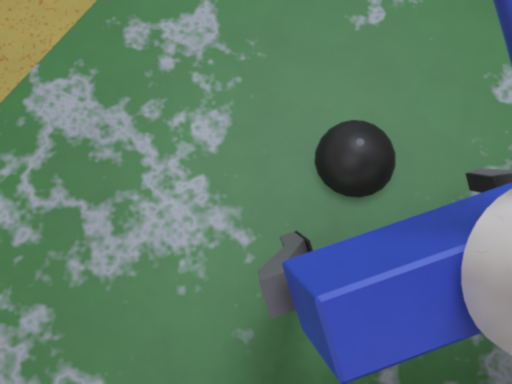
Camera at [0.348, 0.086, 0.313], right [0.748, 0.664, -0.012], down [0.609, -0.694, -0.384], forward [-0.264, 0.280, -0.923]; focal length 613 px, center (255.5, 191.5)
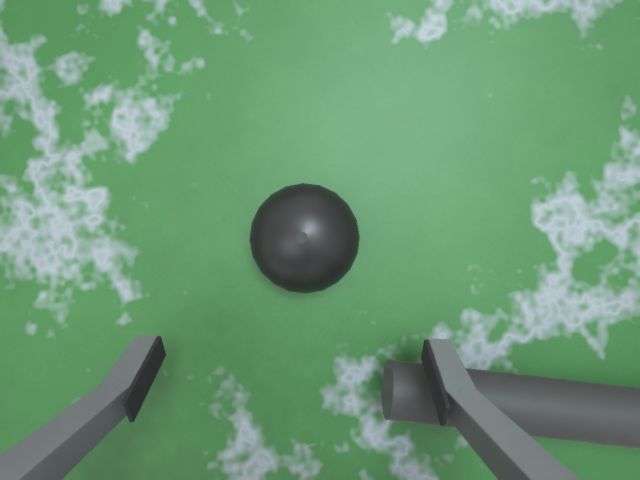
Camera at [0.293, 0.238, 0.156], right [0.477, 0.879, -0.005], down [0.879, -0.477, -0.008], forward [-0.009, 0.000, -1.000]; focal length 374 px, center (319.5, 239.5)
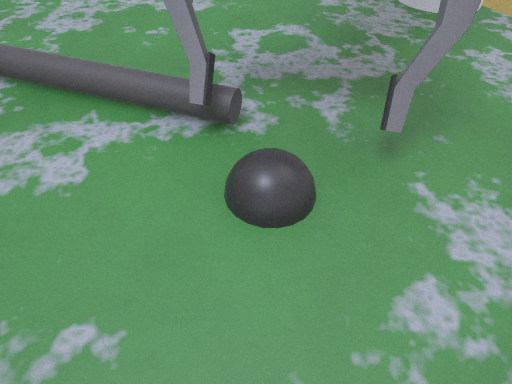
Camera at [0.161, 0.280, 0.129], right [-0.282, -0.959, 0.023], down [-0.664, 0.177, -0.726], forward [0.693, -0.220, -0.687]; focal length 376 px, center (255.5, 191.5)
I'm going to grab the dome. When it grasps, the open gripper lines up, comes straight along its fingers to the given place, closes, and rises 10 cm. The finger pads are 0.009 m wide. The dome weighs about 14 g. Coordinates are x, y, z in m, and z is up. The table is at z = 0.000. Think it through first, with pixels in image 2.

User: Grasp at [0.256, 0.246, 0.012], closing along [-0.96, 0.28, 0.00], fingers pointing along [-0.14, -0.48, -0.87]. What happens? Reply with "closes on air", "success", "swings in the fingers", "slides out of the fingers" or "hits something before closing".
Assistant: Open fingertips: [268, 31] and [320, 267]
Their height above the table: 0.012 m
Way in: a finger hits the dome at [337, 265].
Answer: hits something before closing
